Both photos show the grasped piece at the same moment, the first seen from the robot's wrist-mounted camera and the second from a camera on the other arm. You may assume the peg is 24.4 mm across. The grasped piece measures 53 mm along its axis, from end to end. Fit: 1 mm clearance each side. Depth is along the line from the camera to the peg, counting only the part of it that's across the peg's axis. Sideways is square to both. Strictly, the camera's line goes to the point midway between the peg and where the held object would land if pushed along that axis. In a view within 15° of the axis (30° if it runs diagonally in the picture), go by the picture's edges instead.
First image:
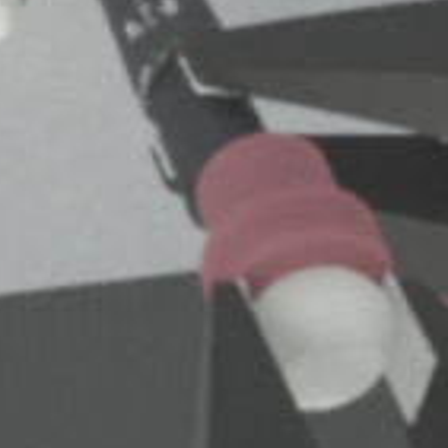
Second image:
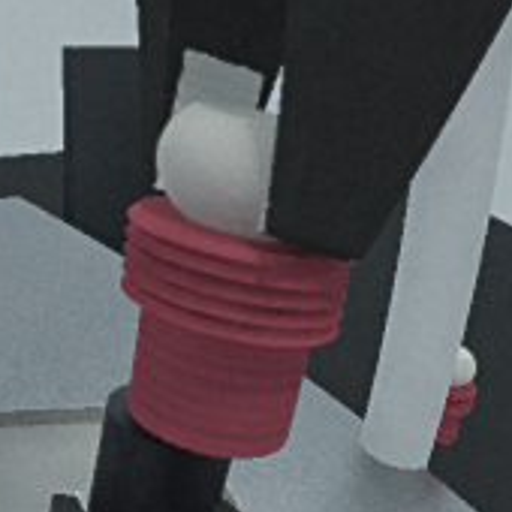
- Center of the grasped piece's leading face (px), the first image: (261, 184)
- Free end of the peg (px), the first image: (239, 196)
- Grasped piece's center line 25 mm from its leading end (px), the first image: (293, 266)
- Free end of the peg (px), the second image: (173, 414)
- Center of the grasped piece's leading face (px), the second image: (208, 416)
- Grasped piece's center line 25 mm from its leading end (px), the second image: (233, 280)
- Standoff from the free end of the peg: 0.15 cm
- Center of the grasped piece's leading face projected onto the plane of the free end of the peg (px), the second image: (206, 424)
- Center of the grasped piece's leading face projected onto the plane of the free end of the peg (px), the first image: (259, 179)
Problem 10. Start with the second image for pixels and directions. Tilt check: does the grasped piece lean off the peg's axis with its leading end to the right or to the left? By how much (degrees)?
Right, 2°
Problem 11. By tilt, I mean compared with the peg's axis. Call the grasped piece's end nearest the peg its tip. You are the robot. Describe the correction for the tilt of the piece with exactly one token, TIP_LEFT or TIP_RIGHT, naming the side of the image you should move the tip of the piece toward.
TIP_LEFT
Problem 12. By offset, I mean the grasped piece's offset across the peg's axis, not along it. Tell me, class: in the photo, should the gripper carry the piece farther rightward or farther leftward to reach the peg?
It should carry it farther leftward.
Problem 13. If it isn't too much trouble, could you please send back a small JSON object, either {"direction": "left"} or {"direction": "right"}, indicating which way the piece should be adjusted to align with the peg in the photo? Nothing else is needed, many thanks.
{"direction": "left"}
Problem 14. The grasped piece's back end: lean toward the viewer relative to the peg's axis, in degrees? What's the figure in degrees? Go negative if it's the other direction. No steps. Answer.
-1
